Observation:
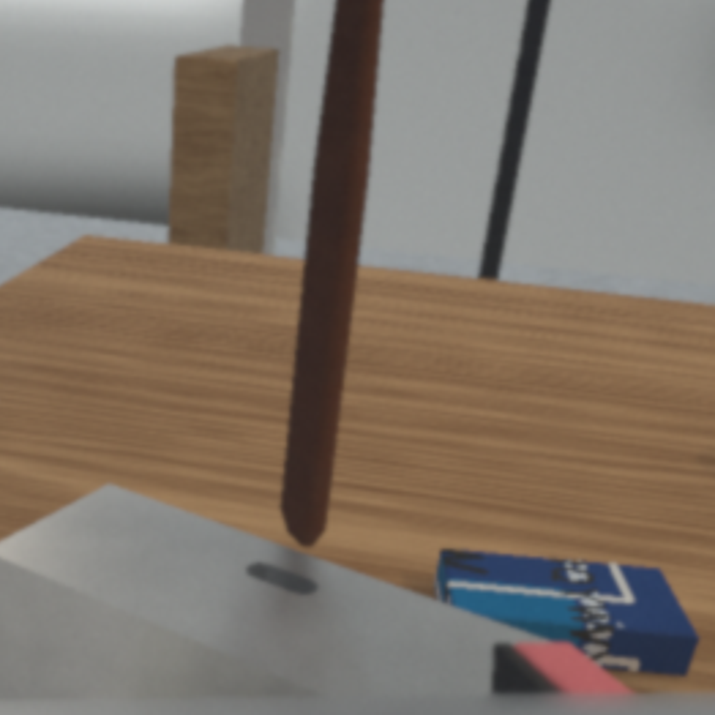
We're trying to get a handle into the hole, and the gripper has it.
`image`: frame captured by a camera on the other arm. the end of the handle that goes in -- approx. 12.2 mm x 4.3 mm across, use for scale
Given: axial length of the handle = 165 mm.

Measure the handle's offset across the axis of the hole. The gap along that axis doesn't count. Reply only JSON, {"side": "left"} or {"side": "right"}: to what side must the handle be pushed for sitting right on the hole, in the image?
{"side": "left"}
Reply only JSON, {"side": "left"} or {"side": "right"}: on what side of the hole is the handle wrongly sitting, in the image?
{"side": "right"}
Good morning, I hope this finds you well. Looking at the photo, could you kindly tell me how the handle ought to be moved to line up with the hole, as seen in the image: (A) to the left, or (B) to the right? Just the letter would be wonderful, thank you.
A
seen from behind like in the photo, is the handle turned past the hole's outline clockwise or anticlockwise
clockwise
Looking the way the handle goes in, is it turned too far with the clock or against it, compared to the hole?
With it
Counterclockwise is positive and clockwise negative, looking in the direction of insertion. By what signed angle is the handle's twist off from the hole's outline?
-32°
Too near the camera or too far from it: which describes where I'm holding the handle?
Too far from it.
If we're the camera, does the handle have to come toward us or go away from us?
toward us
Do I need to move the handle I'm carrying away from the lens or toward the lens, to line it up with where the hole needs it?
I need to move it toward the lens.
